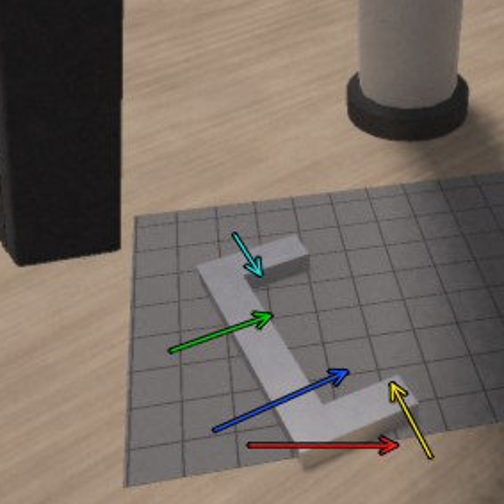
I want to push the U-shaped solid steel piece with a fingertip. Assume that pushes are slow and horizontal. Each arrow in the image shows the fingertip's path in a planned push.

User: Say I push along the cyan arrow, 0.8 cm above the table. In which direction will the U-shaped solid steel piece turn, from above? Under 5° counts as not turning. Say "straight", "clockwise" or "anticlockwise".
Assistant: straight
